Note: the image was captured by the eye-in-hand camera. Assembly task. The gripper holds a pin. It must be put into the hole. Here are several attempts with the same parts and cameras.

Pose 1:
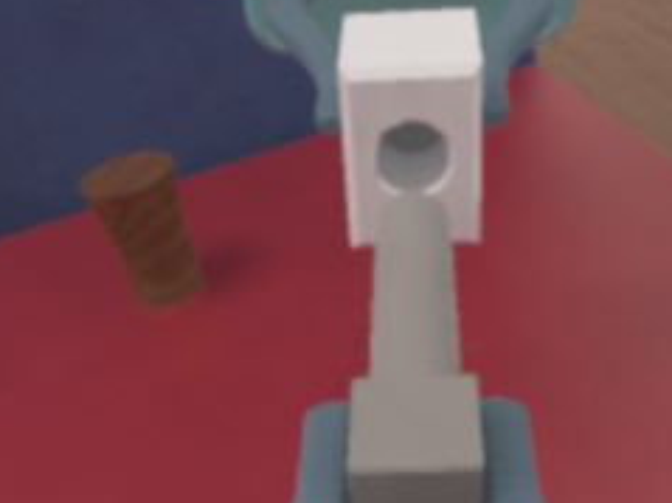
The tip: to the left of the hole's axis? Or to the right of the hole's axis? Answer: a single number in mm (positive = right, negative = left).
0.0
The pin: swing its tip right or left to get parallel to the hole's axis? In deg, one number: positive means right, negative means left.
0
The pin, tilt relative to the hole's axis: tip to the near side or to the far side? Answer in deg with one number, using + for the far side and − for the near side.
0
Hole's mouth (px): (412, 160)
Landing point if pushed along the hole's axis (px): (412, 160)

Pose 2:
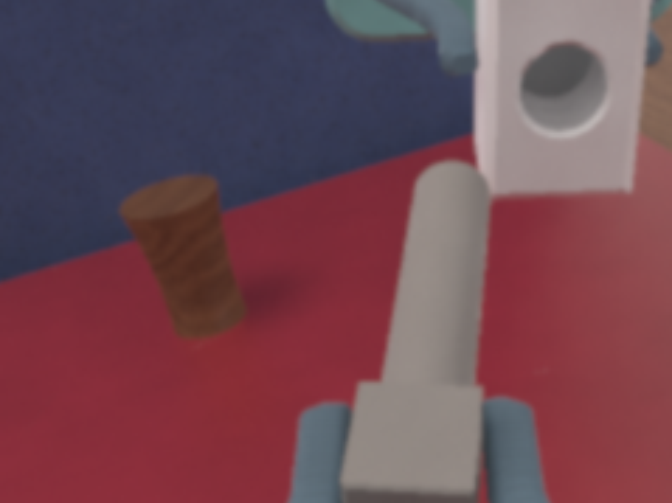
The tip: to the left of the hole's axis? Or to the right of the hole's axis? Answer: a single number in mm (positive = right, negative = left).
-22.1
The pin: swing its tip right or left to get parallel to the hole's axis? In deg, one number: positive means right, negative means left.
-8
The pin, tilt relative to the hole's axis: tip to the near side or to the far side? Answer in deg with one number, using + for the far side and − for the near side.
-9
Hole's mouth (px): (564, 91)
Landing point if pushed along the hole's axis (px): (451, 174)

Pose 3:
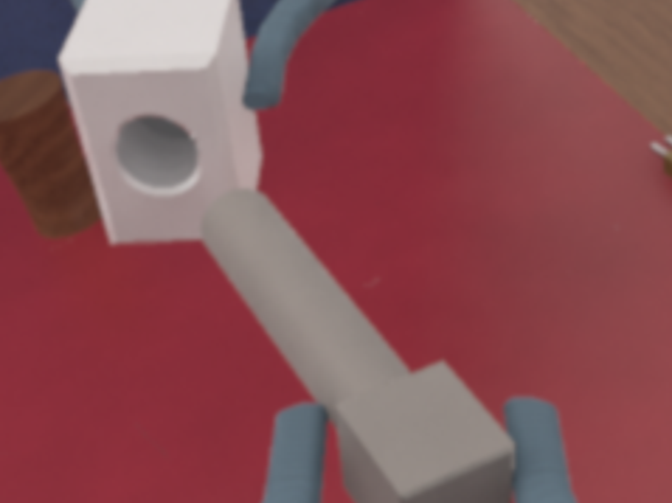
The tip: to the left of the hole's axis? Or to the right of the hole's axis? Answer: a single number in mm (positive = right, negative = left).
16.2
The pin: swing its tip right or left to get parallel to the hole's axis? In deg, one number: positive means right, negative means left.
27
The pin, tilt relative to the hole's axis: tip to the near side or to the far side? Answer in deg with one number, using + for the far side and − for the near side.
11
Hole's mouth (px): (156, 156)
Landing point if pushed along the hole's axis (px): (246, 171)

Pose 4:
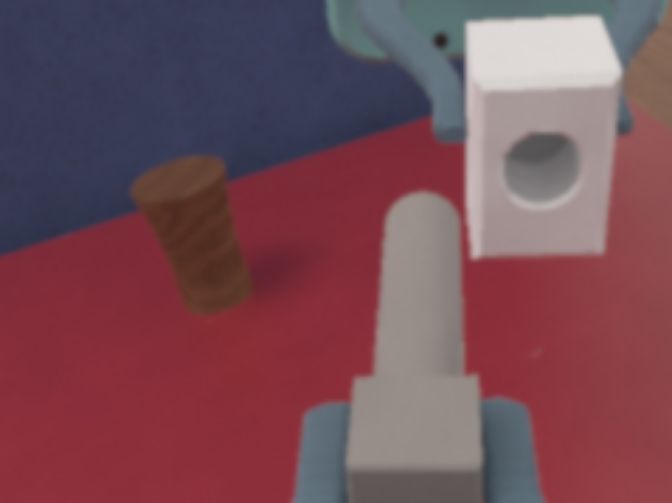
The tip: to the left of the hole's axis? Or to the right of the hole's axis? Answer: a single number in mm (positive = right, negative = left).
-23.0
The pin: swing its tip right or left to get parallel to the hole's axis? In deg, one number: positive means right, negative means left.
-1
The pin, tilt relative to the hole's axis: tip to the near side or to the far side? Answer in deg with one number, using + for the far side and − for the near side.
0
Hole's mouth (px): (542, 170)
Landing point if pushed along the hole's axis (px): (421, 171)

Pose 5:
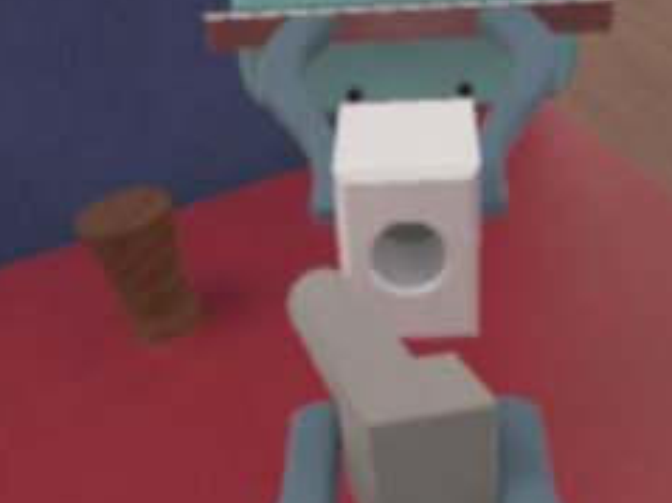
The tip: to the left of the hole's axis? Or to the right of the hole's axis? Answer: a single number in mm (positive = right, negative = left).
-15.6
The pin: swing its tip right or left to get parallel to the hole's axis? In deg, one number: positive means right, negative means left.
14
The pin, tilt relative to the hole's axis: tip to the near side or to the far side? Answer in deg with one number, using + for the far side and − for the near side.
17
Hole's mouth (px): (408, 258)
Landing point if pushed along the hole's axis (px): (328, 264)

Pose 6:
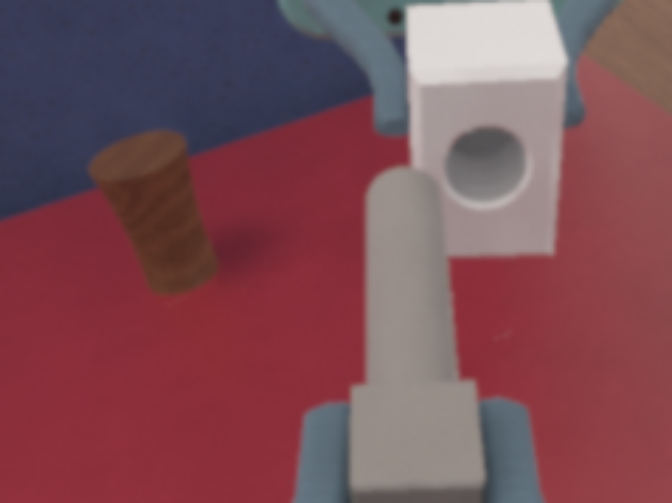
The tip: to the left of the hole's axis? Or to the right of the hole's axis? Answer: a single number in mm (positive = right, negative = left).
-14.8
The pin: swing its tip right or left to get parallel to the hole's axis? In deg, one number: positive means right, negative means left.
1
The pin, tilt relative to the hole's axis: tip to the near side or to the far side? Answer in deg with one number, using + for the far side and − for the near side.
-4
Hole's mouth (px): (485, 168)
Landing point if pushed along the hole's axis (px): (404, 172)

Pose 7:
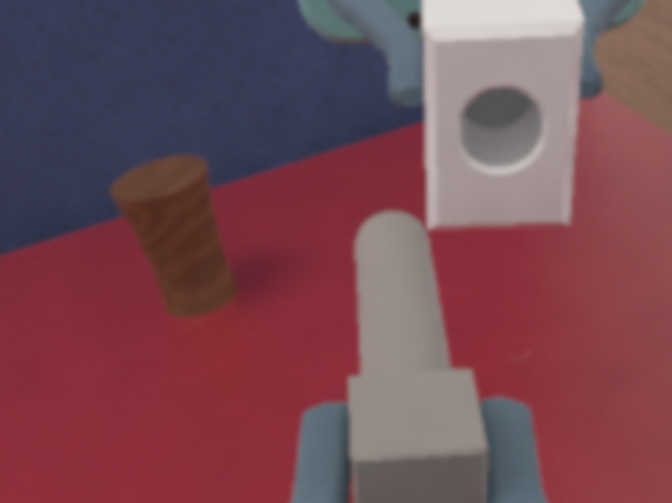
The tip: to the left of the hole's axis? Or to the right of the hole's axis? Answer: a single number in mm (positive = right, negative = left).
-20.2
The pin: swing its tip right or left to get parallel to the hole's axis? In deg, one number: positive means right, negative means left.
4
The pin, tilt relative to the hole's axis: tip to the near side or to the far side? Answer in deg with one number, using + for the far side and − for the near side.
3
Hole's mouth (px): (500, 130)
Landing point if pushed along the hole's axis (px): (393, 215)

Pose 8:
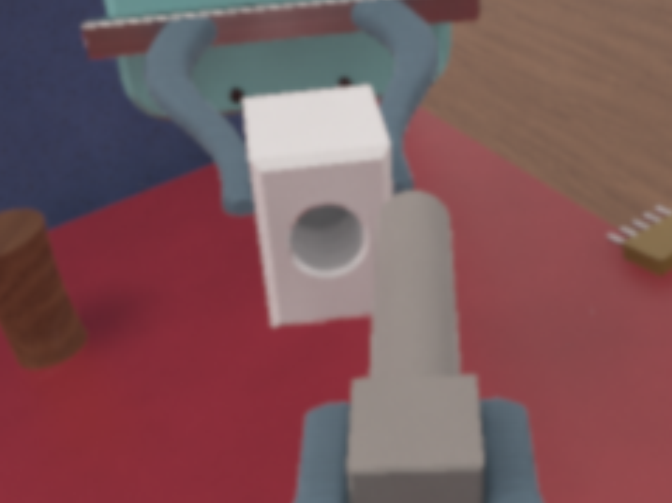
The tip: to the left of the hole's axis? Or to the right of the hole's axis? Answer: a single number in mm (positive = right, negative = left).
16.2
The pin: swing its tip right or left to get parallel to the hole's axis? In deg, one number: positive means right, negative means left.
-9
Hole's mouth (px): (327, 240)
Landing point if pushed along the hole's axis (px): (396, 174)
